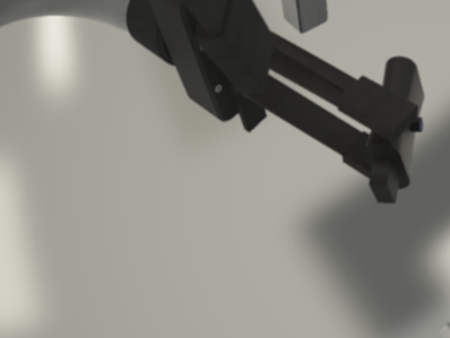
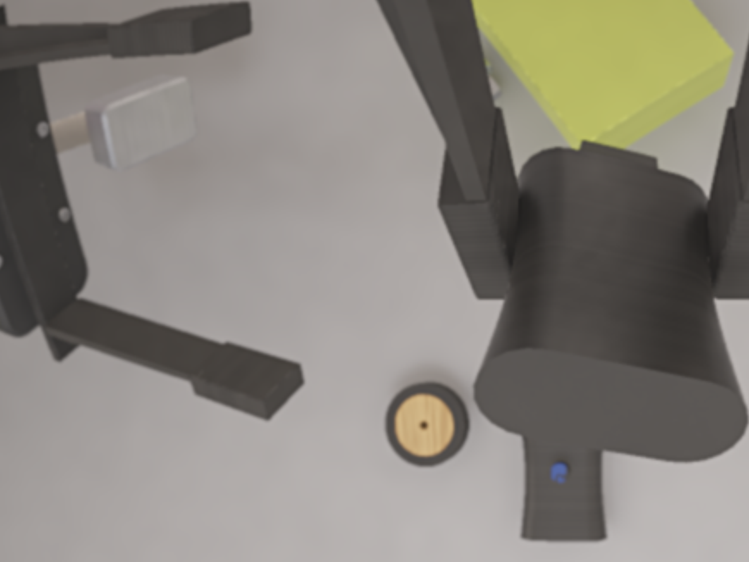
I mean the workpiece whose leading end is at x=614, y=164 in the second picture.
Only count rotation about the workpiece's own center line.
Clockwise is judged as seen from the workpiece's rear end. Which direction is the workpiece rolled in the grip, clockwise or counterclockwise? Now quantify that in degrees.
15° clockwise
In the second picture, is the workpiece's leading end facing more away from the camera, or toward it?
away
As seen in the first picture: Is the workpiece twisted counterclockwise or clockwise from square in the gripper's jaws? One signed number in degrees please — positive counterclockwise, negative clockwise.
15
